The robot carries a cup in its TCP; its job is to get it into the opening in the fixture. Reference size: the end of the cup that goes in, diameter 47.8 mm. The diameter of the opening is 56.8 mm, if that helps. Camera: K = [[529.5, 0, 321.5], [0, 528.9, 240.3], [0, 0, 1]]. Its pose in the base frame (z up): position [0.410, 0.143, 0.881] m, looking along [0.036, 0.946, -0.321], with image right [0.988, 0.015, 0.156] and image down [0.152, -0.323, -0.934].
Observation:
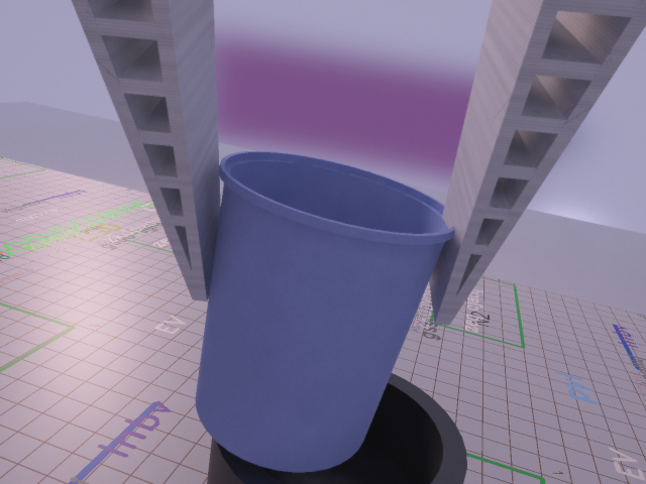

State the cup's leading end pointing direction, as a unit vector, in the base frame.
[-0.09, 0.02, -1.00]
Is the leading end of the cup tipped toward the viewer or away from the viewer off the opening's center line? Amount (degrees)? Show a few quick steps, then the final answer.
Leading end at [282, 405]
50 mm back along its center line: [326, 241]
If it were straight, that would be at [309, 236]
The difference has a component of 0.7 px toward the viewer
At about 1.31 px/mm, that's 0.7 / 1.31 = 0.5 mm
Its upper end leans asin(0.5 / 50) = 1° that way, so its leading end points away from the viewer
Answer: 1° away
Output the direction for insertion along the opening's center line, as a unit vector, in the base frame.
[0.00, 0.00, -1.00]
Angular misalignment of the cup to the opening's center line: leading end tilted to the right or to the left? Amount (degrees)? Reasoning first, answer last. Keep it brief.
Leading end at [282, 405]
50 mm back along its center line: [326, 241]
If it were straight, that would be at [309, 236]
The difference has a component of 17.6 px to the right
At about 4.06 px/mm, that's 17.6 / 4.06 = 4.3 mm
Its upper end leans asin(4.3 / 50) = 5° that way, so its leading end points to the left
Answer: 5° left
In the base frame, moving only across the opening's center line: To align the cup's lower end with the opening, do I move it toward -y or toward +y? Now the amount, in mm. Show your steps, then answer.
Move to the right ≈ 16.8 mm, along [1.00, -0.08, 0.00]
Move away from the viewer ≈ -0.1 mm, along [0.08, 1.00, 0.00]
y: 16.8 × -0.08 + -0.1 × 1.0 = -1.4 mm
Answer: 1.4 mm -y
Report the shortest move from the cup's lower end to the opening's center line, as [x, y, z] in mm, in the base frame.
[16.7, -1.5, 0.0]
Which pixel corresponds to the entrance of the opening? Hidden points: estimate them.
[341, 423]
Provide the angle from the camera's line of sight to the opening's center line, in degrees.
53
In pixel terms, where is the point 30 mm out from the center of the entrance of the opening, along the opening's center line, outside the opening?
[360, 328]
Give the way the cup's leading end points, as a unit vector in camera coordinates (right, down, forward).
[-0.24, 0.91, 0.33]
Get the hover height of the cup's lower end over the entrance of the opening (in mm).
2.2
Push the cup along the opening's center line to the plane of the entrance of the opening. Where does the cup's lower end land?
[281, 412]
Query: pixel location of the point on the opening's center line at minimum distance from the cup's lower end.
[342, 417]
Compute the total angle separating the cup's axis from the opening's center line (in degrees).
5
